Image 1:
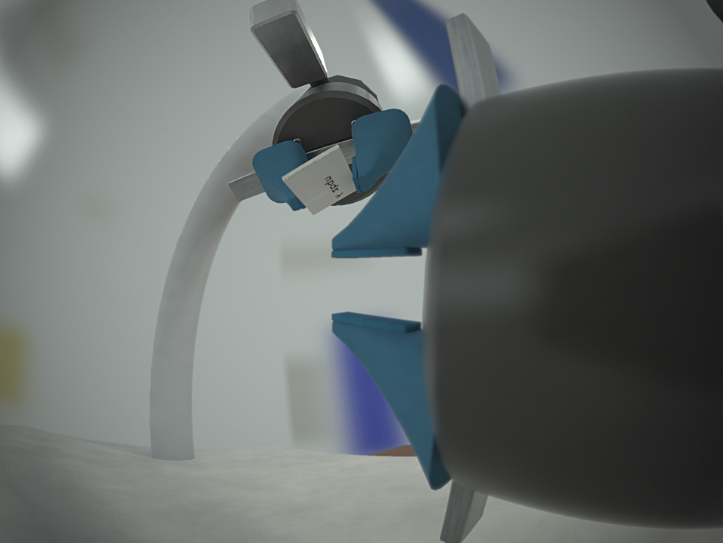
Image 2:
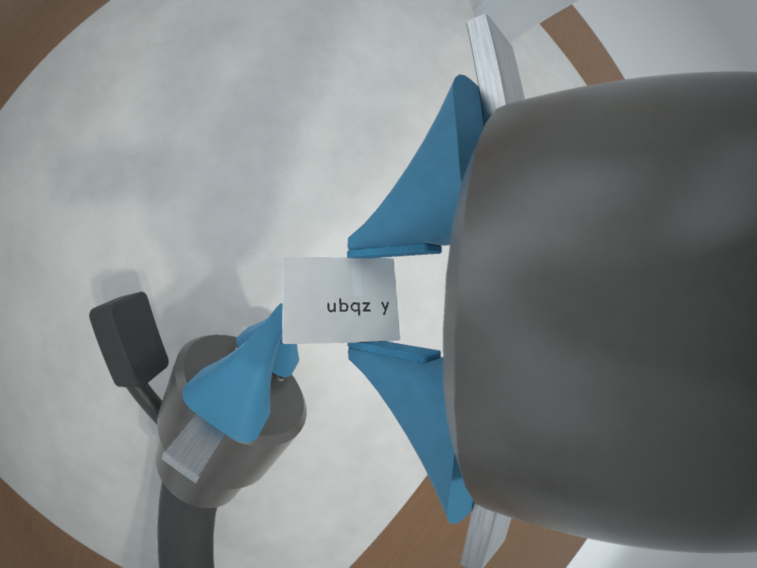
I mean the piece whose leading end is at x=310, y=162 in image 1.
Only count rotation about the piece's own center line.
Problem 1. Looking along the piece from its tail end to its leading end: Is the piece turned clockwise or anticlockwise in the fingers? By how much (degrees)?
16.6° clockwise

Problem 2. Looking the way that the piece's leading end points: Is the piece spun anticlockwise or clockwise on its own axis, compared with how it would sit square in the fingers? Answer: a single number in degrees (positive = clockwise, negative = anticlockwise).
16.6

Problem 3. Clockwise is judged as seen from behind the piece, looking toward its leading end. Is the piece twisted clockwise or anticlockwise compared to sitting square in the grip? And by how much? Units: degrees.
16.6° clockwise
